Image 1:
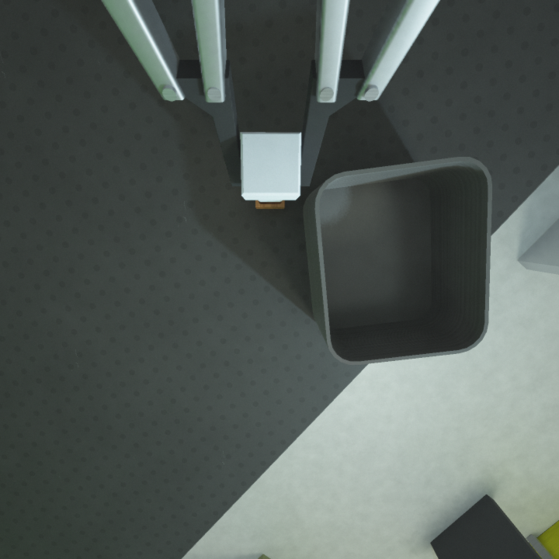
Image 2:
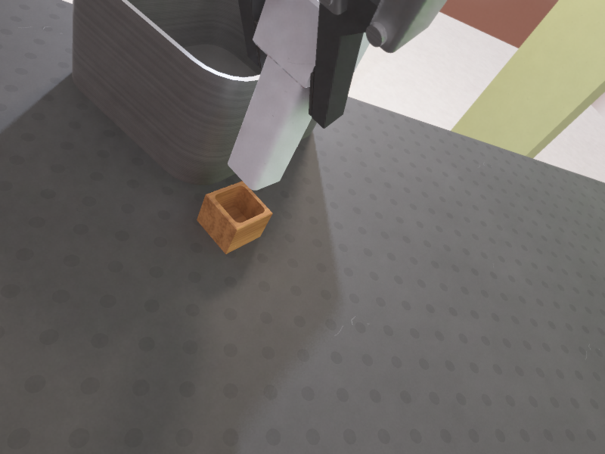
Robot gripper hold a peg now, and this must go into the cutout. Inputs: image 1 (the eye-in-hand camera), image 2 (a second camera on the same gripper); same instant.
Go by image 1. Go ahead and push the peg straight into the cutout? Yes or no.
Yes. It's lined up and straight, so slide it straight in.
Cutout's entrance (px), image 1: (270, 191)
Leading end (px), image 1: (270, 188)
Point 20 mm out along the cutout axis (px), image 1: (270, 188)
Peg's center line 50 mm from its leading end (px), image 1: (270, 174)
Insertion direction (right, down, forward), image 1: [0.00, -0.19, 0.98]
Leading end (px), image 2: (254, 171)
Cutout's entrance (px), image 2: (240, 203)
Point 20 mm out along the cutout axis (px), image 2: (254, 171)
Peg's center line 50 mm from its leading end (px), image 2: (302, 62)
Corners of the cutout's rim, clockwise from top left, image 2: (212, 195), (242, 184), (266, 211), (237, 224)
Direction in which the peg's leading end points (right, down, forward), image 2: [-0.38, 0.61, 0.69]
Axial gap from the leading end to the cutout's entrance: 20.2 mm
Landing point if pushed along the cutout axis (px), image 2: (240, 203)
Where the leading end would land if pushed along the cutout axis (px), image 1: (270, 191)
